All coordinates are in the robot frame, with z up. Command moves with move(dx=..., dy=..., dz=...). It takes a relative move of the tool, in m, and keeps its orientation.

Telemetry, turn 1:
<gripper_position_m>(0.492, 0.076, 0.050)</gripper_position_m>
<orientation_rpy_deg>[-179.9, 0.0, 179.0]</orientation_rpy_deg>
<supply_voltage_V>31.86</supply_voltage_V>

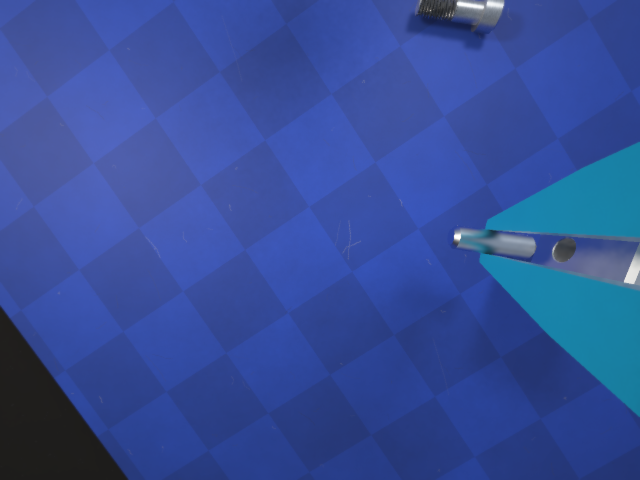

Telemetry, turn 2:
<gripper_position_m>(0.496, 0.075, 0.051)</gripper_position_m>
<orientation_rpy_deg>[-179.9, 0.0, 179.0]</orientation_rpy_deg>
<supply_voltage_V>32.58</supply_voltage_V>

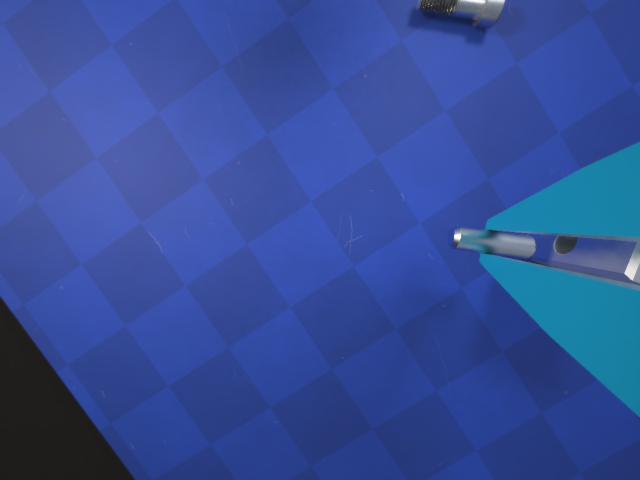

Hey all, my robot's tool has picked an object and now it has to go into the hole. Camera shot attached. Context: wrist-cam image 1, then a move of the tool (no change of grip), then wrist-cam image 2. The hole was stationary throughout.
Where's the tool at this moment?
(0.496, 0.075, 0.051)

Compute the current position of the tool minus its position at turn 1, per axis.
(0.004, -0.001, 0.001)

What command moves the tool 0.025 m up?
move(dx=0.000, dy=0.000, dz=0.025)
